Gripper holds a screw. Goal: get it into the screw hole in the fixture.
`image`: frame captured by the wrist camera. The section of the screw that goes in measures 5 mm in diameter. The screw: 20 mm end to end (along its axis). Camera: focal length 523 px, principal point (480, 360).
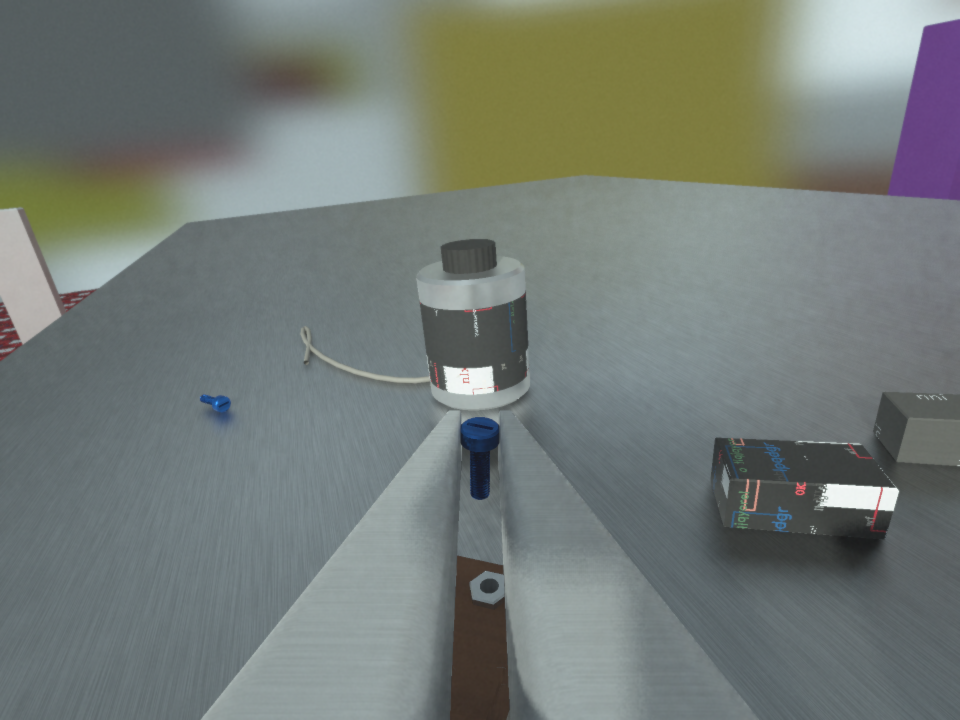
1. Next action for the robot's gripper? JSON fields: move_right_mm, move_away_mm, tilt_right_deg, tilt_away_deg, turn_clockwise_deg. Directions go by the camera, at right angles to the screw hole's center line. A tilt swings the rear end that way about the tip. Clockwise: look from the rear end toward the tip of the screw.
{"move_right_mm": 0.0, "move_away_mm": -1.4, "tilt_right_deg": -5, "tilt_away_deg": 2, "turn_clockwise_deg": 0}
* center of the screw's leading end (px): (480, 494)
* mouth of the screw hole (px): (489, 585)
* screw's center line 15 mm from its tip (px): (480, 444)
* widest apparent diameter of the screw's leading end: 19 px
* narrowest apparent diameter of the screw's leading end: 13 px
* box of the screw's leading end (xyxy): [470, 487, 489, 500]
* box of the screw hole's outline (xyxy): [479, 578, 498, 593]
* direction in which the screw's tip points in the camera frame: [0.00, 0.91, 0.43]
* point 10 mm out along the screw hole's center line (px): (486, 557)
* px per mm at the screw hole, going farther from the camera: 2.9
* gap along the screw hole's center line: 29.5 mm
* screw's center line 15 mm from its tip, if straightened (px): (474, 443)
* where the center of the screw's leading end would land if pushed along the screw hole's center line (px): (488, 581)
